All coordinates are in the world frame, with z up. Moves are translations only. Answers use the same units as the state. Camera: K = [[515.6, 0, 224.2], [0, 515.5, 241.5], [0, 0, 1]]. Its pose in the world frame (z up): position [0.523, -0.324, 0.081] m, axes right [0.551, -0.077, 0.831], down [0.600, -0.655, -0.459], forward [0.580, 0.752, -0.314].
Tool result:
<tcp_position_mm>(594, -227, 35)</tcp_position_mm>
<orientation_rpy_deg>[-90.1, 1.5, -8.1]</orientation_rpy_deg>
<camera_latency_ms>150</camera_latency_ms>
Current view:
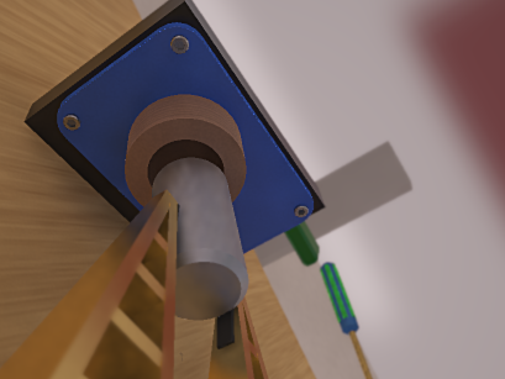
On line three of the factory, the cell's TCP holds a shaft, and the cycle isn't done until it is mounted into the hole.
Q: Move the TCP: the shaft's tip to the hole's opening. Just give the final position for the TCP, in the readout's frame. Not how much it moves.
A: (590, -225, 36)
